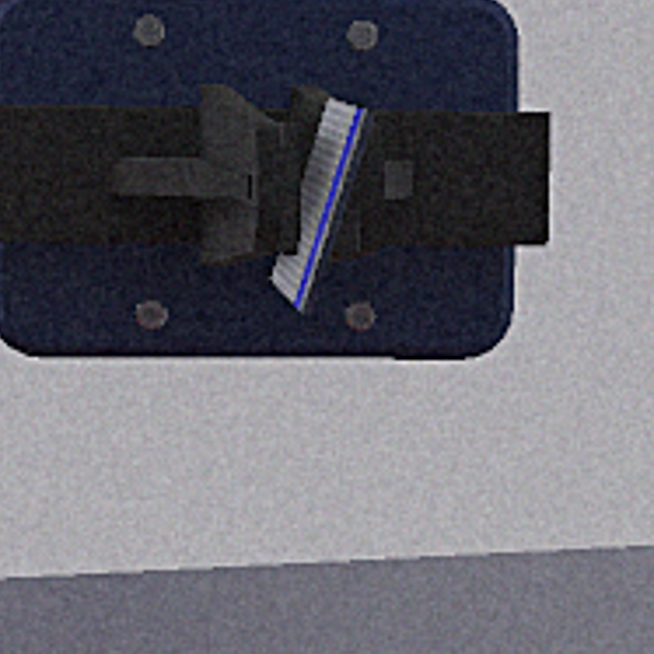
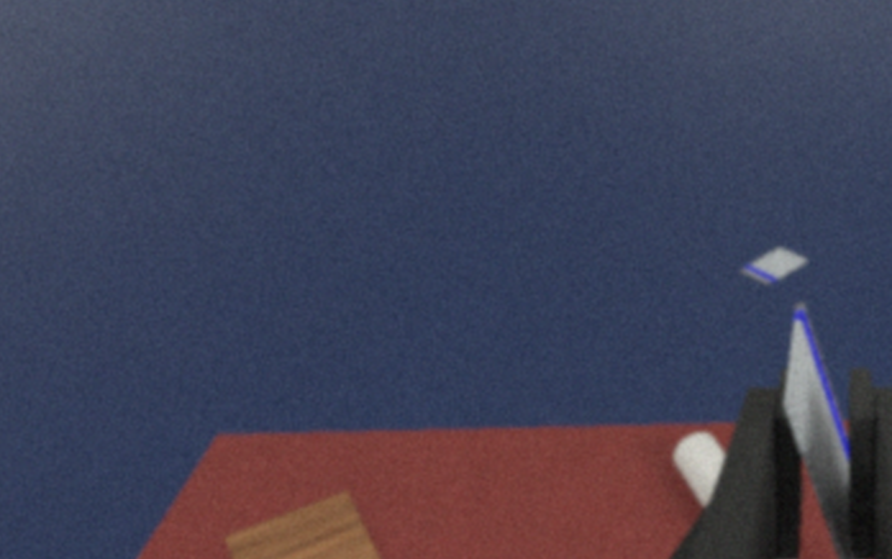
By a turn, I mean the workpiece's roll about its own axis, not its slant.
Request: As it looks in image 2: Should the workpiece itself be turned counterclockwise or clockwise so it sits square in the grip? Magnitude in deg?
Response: clockwise, 18 deg
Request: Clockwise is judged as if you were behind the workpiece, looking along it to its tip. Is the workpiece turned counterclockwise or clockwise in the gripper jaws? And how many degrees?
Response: counterclockwise, 18 deg
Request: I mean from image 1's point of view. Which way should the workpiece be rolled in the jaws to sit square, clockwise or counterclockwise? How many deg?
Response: counterclockwise, 18 deg
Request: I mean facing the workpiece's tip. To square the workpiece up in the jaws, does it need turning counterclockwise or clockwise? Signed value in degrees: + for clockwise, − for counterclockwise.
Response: -18
